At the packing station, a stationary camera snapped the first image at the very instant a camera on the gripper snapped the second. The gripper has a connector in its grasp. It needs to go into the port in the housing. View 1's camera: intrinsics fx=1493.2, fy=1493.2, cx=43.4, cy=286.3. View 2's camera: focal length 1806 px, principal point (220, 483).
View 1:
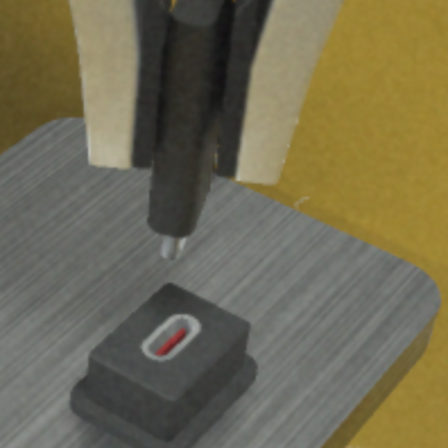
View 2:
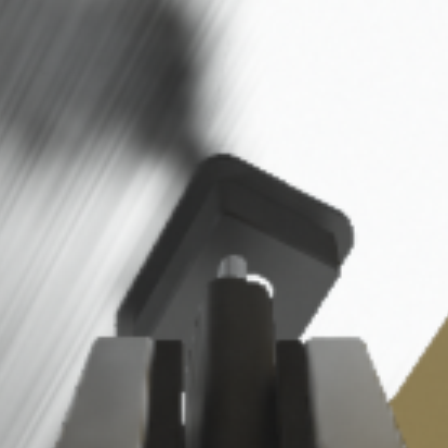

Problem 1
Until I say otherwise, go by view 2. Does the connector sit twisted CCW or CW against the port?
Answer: It sits twisted 18° CCW.
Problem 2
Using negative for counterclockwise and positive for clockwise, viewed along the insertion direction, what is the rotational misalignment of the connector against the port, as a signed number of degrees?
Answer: -18°
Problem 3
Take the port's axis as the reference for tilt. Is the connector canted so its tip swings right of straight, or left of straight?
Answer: Right
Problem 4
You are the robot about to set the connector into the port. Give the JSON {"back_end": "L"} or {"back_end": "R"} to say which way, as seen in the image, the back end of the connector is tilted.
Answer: {"back_end": "L"}
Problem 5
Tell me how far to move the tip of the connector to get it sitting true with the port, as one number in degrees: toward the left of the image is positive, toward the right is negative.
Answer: 2°
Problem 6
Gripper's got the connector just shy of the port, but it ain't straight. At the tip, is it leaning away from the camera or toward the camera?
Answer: Toward
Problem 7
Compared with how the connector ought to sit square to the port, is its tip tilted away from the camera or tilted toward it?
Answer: Toward it
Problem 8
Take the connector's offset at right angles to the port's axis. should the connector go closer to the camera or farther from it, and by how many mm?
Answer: farther from the camera, 8.3 mm
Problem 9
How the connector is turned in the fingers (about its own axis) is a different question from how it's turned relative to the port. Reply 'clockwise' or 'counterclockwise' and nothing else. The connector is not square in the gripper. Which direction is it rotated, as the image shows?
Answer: clockwise
